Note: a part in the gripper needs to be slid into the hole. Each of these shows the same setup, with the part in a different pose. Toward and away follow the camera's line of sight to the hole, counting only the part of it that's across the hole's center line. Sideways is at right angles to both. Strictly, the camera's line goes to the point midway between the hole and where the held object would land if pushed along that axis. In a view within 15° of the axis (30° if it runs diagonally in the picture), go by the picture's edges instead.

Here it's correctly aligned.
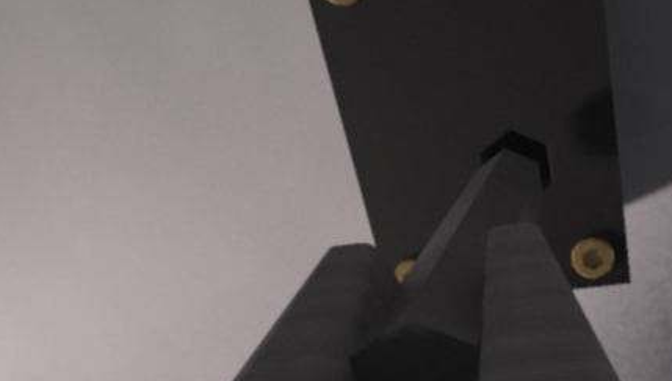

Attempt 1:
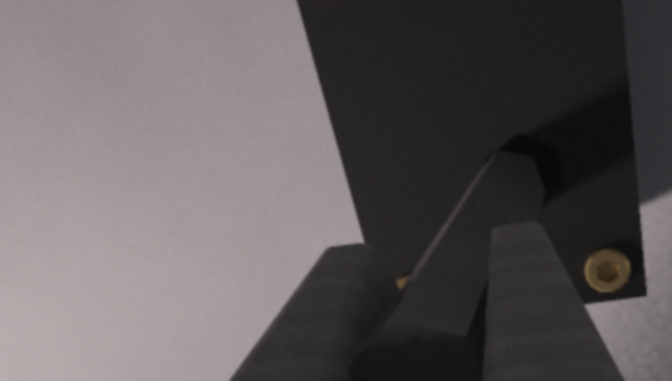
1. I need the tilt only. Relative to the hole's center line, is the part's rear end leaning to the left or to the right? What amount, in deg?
Left, 3 deg
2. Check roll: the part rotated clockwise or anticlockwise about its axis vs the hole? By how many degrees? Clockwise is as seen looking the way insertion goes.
Anticlockwise, 11 deg
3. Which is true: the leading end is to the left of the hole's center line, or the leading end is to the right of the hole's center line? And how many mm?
Left, 2.1 mm
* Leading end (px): (510, 183)

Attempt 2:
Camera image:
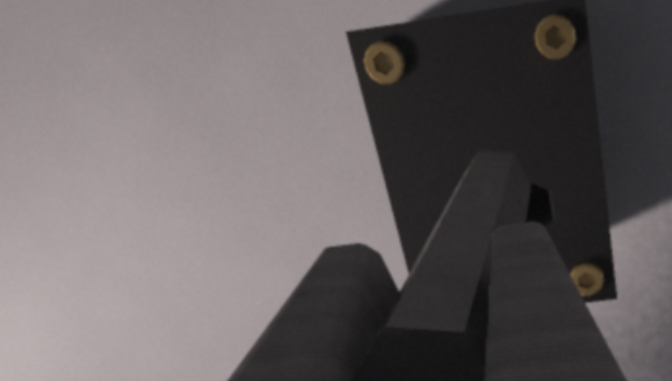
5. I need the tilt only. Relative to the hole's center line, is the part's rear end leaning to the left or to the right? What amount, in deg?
Right, 1 deg
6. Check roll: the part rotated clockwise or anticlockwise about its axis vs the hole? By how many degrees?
Anticlockwise, 18 deg
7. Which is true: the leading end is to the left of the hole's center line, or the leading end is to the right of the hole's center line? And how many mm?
Left, 1.9 mm
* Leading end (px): (495, 182)

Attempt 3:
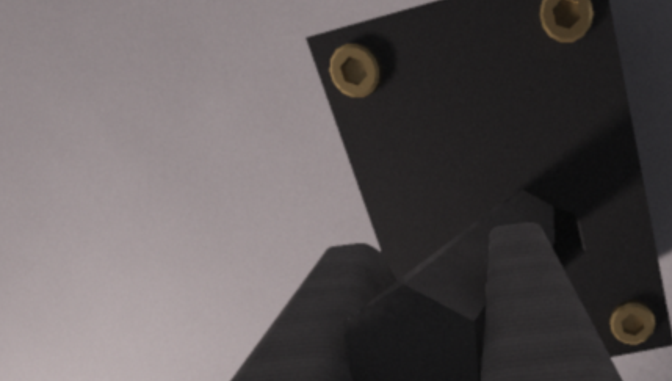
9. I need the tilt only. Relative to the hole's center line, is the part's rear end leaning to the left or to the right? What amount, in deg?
Left, 3 deg
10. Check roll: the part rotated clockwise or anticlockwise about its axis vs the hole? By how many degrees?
Clockwise, 11 deg
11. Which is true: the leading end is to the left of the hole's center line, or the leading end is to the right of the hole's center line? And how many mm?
Left, 3.7 mm
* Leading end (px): (524, 224)

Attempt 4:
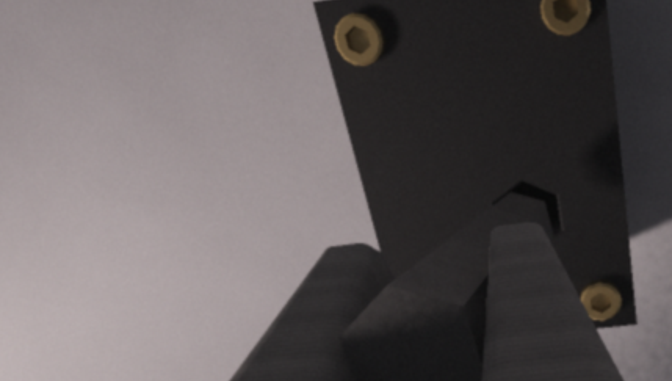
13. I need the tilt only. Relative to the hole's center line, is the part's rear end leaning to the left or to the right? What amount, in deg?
Left, 4 deg
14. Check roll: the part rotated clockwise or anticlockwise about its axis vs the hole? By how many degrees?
Anticlockwise, 8 deg
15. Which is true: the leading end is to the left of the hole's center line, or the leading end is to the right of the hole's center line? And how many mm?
Left, 0.7 mm
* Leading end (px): (520, 225)

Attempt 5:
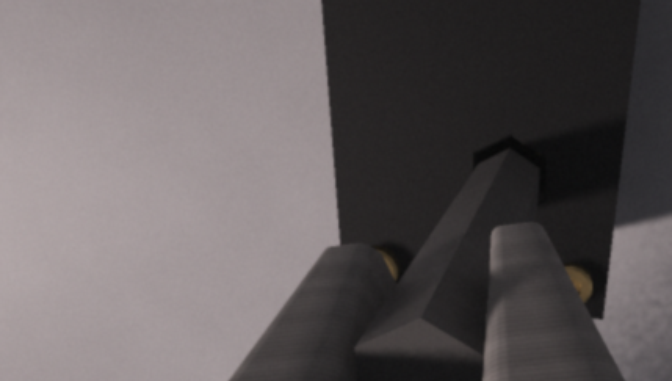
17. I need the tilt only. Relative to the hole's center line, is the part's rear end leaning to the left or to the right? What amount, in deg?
0 deg
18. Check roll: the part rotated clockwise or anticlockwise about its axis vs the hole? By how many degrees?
0 deg
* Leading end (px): (508, 183)
